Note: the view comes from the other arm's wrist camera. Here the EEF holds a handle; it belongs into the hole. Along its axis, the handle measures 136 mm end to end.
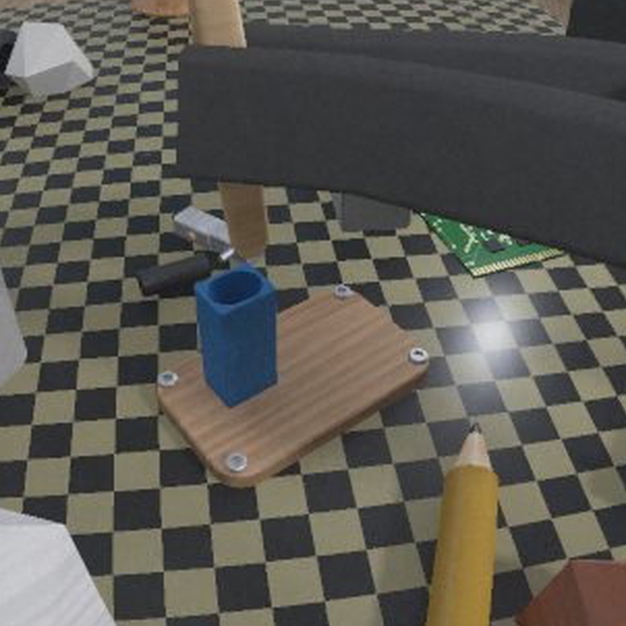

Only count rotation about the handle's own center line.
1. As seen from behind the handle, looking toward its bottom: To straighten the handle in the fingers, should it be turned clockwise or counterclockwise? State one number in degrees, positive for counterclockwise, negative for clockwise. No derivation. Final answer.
-13.9
